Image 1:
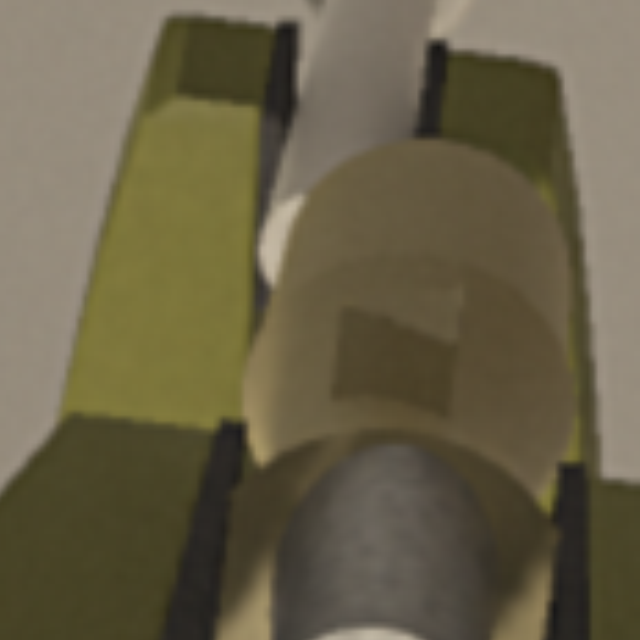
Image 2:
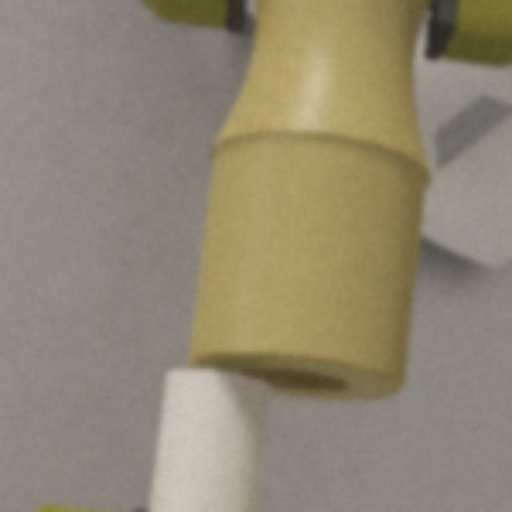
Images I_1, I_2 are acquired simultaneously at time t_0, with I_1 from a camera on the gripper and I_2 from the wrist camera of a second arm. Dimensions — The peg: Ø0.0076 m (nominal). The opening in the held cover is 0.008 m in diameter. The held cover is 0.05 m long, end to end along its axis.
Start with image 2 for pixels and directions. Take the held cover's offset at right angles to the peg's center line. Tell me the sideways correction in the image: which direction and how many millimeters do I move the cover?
Left, 6 mm
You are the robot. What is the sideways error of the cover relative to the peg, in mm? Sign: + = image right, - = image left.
+6 mm
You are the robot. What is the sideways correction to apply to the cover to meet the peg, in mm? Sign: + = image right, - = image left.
-6 mm
